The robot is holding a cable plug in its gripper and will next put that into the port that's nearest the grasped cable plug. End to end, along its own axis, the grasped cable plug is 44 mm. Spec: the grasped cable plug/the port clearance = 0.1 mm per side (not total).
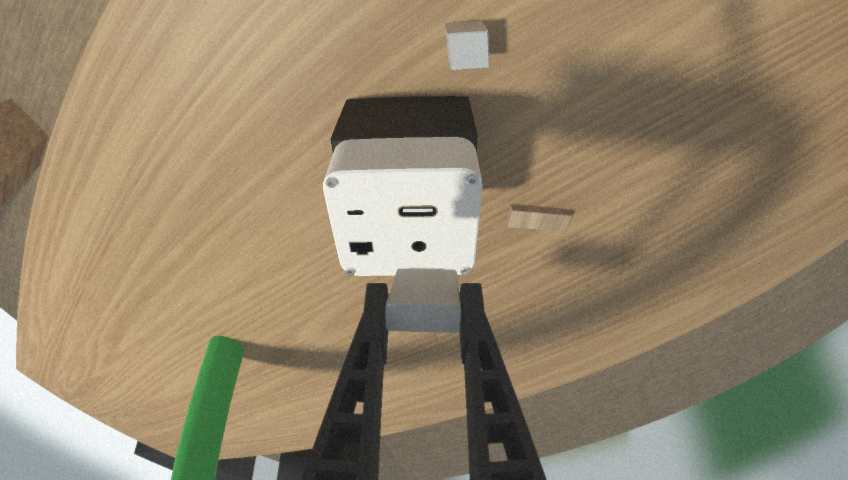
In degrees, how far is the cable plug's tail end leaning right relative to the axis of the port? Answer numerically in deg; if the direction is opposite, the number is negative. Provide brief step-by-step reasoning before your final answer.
Tip at (427, 274)
30 mm back along its center line: (424, 301)
If it were straight, that would be at (427, 331)
The difference has a component of 3.5 px left
At about 2.64 px/mm, that's 3.5 / 2.64 = 1.3 mm
Its tail end leans asin(1.3 / 30) = 2° that way, so its tip points right
Final answer: -2
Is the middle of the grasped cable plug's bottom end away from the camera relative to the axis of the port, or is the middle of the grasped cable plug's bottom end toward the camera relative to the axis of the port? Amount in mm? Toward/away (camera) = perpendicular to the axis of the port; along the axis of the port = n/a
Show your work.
Tip at (427, 274), port at (417, 211)
Gap along the axis ≈ 38.8 mm
Pushed straight in, it lands at (426, 216)
Its miss has a component of 5.1 px away from the camera
Scale that way ≈ 1.52 px/mm
Offset = 5.1 / 1.52 = 3.4 mm
Final answer: Away, 3.4 mm
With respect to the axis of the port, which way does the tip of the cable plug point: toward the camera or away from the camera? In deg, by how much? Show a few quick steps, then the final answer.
If it were straight, the cable plug would be seen about 48° from end-on
It's seen about 20° from end-on
Its tail end leans 48 - 20 = 28° toward the camera, so its tip points away from the camera
Final answer: Away, 28°
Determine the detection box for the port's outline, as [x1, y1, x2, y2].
[398, 206, 436, 216]
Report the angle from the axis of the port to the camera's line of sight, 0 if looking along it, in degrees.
40°
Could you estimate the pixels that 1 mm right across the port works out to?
2.0
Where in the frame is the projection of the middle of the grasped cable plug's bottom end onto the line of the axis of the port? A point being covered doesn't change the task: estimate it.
(416, 268)
